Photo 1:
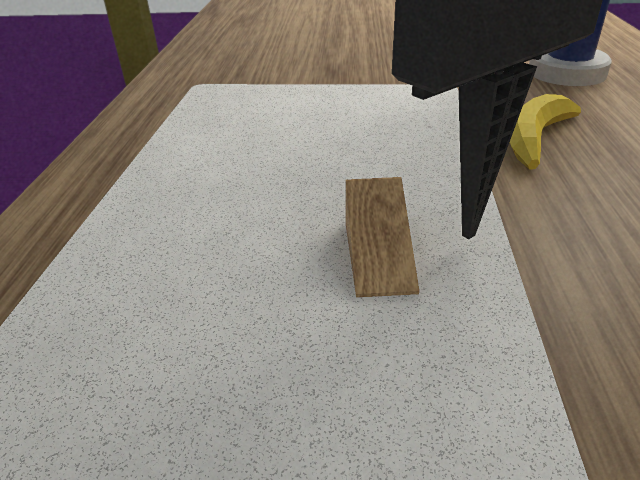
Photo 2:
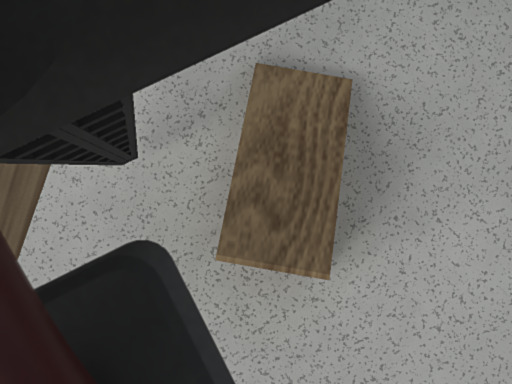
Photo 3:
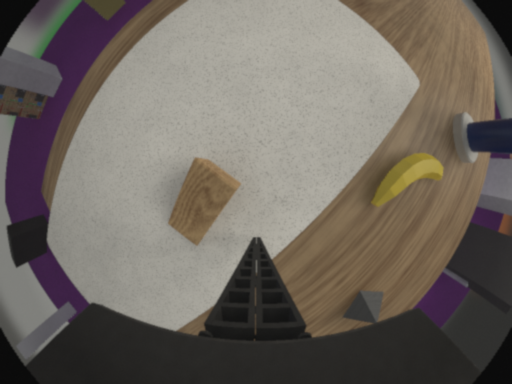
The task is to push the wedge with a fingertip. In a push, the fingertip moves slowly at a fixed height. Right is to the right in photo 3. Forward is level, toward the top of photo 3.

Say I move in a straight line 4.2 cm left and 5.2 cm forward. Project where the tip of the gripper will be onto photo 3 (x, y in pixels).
(210, 184)

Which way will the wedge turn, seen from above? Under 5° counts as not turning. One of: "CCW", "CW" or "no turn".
CCW

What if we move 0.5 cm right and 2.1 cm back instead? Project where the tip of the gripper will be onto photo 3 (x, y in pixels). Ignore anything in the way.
(262, 258)
